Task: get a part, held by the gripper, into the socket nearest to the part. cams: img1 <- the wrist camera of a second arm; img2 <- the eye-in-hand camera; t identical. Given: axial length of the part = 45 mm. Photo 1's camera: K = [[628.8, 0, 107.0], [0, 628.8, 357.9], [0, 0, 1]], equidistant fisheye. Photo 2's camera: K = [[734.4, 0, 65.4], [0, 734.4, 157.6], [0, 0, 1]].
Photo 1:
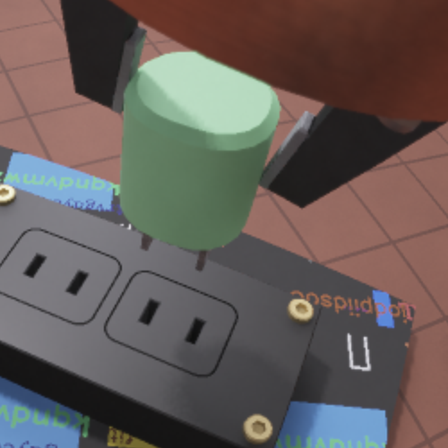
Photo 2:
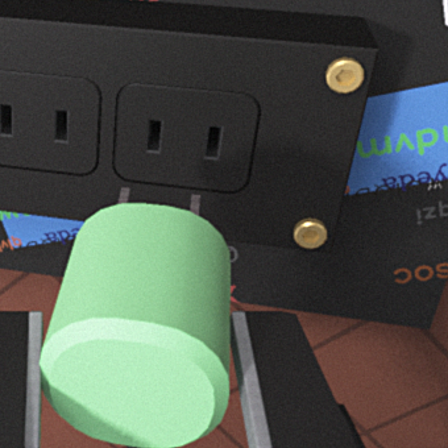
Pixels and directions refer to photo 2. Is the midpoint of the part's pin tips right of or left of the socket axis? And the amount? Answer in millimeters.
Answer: Left, 2.7 mm
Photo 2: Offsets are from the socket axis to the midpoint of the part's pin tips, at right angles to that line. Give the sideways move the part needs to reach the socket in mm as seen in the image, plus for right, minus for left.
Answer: +2.7 mm
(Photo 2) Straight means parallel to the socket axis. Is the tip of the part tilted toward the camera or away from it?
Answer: toward
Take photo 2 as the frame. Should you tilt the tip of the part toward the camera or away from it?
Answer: away
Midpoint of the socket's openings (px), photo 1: (172, 321)
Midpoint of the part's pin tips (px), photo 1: (175, 250)
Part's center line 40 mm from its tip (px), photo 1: (201, 112)
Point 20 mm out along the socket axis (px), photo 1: (183, 273)
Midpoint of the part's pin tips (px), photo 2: (159, 204)
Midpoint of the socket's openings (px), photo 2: (183, 139)
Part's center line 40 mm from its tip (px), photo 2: (134, 366)
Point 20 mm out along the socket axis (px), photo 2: (177, 186)
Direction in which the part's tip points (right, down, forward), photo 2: [0.19, -0.51, 0.84]
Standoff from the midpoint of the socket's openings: 27.0 mm
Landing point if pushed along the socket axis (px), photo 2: (170, 139)
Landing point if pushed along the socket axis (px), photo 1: (162, 317)
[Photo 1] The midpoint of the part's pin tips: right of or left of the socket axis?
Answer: Left
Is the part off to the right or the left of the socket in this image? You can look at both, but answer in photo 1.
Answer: The left
